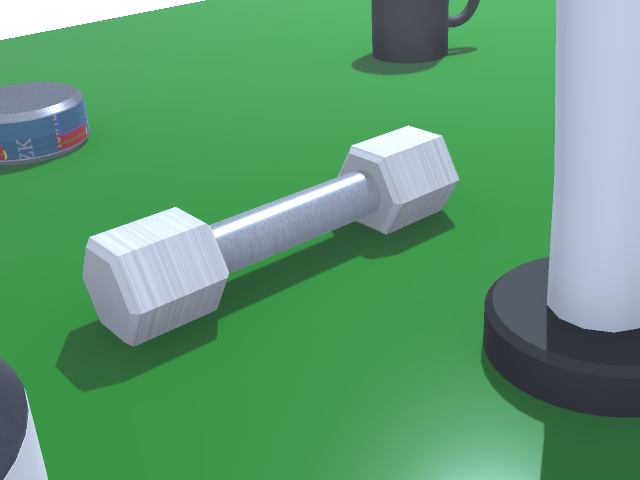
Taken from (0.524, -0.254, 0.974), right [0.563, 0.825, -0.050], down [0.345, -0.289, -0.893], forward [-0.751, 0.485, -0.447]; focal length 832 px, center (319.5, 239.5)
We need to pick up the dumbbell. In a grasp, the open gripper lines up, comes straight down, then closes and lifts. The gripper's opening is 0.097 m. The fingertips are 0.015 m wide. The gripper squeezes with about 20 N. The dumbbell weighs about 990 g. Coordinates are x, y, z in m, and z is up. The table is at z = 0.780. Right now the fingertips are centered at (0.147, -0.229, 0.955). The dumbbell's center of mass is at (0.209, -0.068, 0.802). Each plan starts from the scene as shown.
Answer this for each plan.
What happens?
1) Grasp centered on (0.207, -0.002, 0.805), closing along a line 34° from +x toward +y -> It slips out of the fingers as they lift.
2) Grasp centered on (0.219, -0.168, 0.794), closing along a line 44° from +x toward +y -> It slips out as the fingers close.
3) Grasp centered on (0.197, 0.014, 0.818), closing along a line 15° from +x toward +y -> It slips out of the fingers as they lift.
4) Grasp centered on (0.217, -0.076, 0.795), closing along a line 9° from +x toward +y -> It's held firmly, and lifts cleanly.
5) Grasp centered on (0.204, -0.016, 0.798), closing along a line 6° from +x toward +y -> It swings in the fingers, since they grip too far from its center of mass.
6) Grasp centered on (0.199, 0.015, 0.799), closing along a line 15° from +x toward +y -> It swings in the fingers, since they grip too far from its center of mass.
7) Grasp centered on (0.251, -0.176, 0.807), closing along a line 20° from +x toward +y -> The fingers miss it, and close on air.
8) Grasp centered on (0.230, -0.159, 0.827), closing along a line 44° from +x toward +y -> The fingers miss it, and close on air.
